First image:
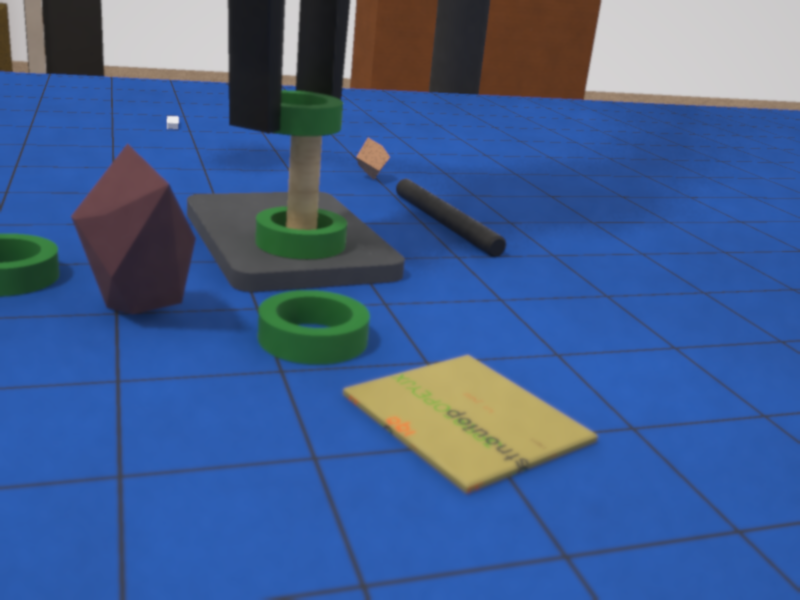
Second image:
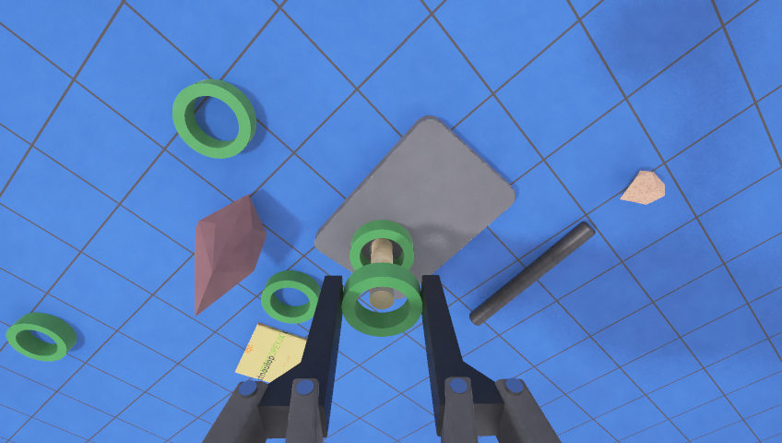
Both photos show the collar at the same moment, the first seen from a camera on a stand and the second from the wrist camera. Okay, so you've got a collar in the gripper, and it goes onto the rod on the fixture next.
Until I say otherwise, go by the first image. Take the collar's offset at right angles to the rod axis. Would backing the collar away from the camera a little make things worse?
Yes
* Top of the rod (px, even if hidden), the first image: (306, 131)
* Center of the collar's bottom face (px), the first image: (294, 125)
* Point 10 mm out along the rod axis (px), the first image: (308, 100)
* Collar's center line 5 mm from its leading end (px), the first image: (295, 110)
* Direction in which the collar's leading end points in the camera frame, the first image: [-0.10, 0.92, 0.39]
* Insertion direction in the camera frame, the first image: [-0.10, 0.92, 0.39]
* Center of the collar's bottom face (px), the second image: (382, 292)
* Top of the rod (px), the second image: (381, 300)
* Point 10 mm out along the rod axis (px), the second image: (381, 318)
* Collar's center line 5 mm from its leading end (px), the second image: (382, 301)
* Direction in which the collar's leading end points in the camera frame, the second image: [-0.02, -0.51, 0.86]
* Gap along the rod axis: 1.0 mm
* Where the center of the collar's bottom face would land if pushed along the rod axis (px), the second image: (382, 291)
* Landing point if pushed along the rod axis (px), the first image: (294, 128)
